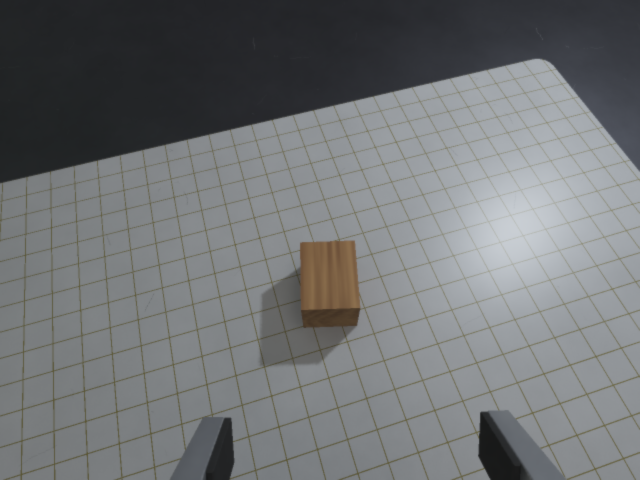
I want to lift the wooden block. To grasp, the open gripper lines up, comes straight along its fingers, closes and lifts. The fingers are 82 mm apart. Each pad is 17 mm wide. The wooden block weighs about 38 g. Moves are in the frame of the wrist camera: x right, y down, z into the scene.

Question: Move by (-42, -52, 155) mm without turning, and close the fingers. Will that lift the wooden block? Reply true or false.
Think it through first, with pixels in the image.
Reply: Open fingertips: (215, 261) and (335, 258)
Their height above the table: 29 mm
Way in: a finger hits the wooden block at (341, 276).
Answer: false
